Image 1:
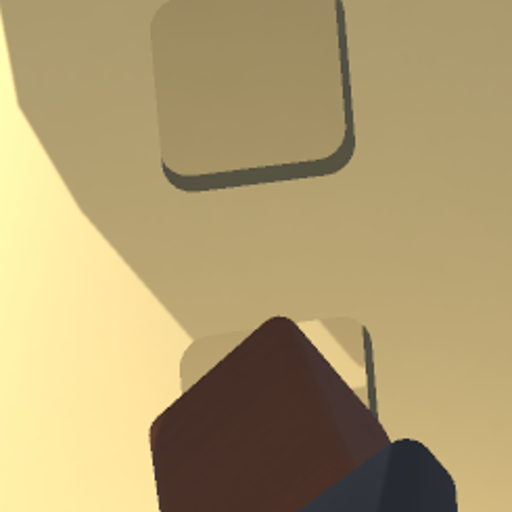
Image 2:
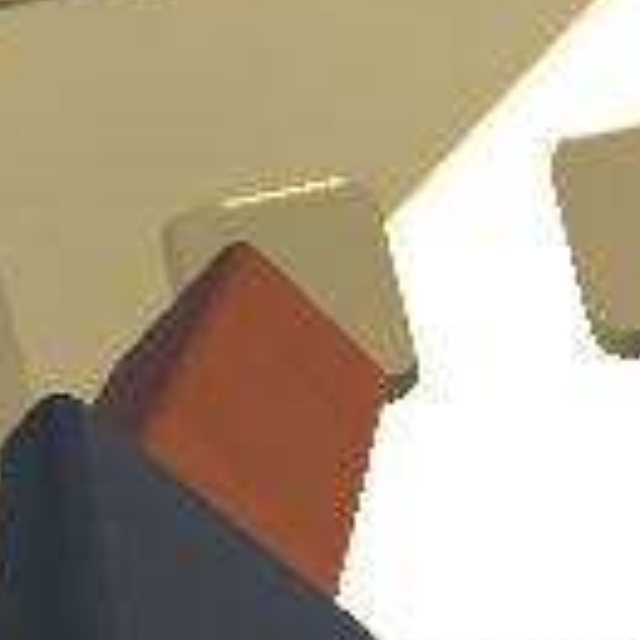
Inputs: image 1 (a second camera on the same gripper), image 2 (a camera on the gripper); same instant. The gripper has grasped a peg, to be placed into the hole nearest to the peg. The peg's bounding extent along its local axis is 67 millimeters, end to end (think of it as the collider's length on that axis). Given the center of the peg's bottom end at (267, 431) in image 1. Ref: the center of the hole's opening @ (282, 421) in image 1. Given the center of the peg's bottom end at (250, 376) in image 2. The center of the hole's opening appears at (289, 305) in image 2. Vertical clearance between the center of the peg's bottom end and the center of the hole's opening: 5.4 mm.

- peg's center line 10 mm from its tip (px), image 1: (290, 501)
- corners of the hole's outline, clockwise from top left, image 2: (153, 215), (372, 172), (428, 396), (207, 436)
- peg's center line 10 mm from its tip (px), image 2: (215, 459)
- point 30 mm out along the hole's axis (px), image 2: (203, 582)
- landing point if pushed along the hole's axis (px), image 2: (263, 336)
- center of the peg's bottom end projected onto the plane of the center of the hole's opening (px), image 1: (258, 396)
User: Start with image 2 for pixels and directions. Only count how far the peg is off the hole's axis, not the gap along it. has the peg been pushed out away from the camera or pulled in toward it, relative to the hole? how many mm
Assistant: pushed out away from the camera, 1.9 mm
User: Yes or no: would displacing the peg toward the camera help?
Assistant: Yes
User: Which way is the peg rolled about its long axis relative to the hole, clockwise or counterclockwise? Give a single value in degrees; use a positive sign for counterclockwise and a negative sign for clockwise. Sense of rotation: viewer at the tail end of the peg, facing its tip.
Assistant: 34
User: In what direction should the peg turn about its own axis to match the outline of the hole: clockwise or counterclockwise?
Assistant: clockwise
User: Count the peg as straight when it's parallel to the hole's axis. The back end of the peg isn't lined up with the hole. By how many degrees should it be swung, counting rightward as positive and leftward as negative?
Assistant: +2°
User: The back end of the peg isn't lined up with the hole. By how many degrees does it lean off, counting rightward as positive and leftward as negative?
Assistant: -2°
